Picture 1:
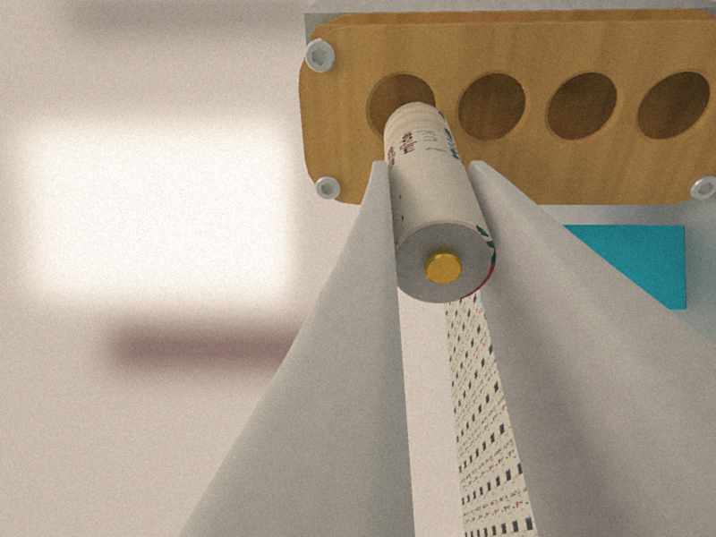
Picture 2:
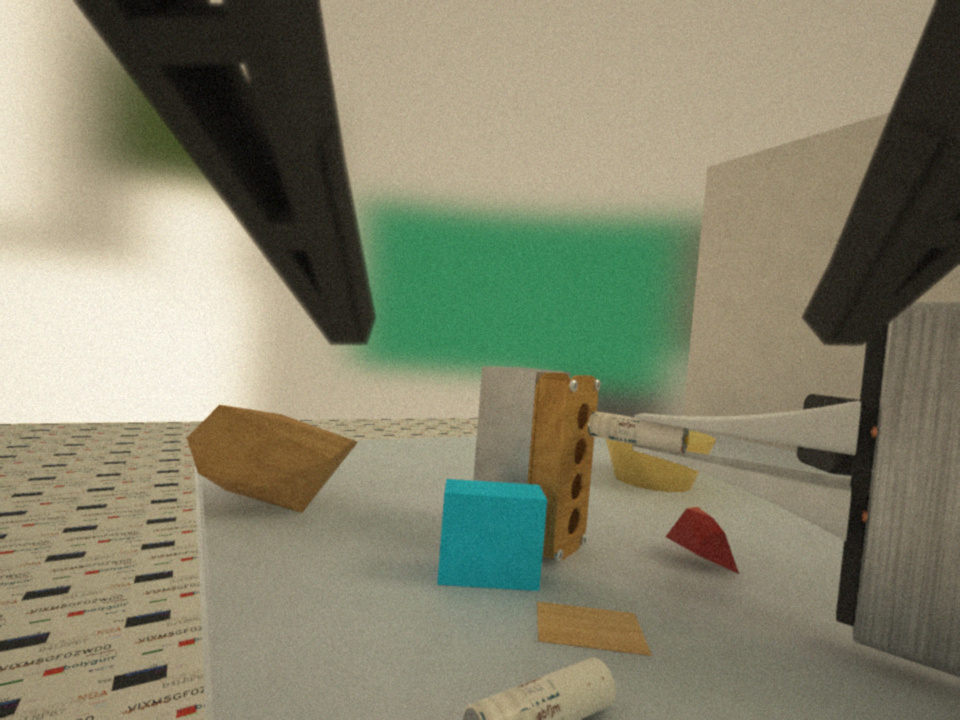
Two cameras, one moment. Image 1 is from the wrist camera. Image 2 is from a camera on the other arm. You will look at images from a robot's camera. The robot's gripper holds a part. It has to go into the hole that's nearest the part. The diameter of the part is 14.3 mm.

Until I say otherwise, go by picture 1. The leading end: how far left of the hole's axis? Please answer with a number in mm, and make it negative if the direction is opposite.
-2.0
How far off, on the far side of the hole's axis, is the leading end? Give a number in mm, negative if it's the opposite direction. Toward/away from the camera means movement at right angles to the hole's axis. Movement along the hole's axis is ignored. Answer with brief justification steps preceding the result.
Picture 1: leading end at [416, 134], hole at [402, 110]
Picture 2: leading end at [592, 423], hole at [584, 416]
Let g be the gap along the axis, d the offset away from picture 1's camera, and s the offset to the right in picture 1
s ≈ 2.0 mm
In picture 1 it looks 5.6 mm out along the axis: 0.3 g + 0.95 d - 0.03 s = 5.6
In picture 2 it looks 5.3 mm out along the axis: 0.91 g - 0.38 d + 0.14 s = 5.3
Solving: g = 7.1 mm, d = 3.7 mm
=> 3.7
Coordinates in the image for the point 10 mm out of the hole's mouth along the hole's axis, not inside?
[405, 124]
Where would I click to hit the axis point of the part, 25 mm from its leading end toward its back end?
[426, 183]
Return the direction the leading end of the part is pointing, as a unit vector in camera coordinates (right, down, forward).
[0.03, -0.59, 0.81]
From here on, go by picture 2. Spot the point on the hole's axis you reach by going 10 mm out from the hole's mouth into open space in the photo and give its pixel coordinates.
[600, 419]
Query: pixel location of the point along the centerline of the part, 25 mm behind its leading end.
[636, 431]
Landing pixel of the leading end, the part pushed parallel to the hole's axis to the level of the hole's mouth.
[581, 421]
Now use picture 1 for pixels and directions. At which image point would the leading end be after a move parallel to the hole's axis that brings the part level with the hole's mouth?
[413, 123]
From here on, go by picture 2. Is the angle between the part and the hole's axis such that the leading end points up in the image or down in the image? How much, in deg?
0°
